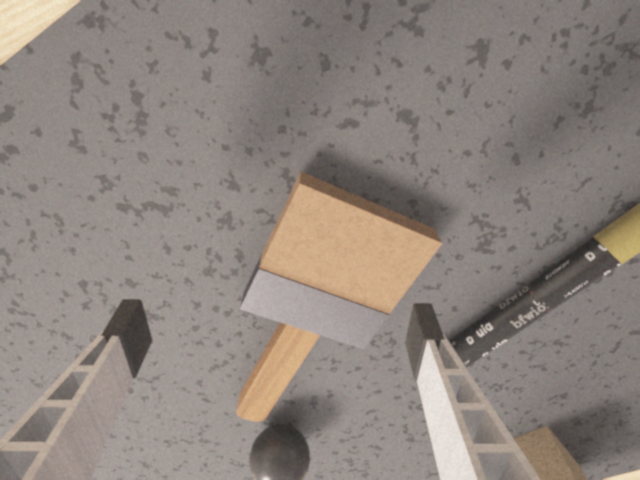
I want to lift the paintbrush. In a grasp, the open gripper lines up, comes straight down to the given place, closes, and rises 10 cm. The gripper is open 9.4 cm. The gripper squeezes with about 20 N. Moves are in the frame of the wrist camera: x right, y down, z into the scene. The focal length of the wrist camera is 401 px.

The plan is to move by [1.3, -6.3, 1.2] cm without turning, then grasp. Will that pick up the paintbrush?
No.

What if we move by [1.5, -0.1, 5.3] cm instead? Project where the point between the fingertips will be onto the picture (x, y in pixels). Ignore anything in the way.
[321, 297]

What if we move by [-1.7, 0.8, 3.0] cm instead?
[246, 326]

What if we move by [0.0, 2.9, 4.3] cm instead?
[288, 365]

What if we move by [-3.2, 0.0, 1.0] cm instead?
[199, 316]

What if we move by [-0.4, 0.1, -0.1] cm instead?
[269, 324]

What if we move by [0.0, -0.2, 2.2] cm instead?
[284, 307]

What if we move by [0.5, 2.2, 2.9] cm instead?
[298, 359]
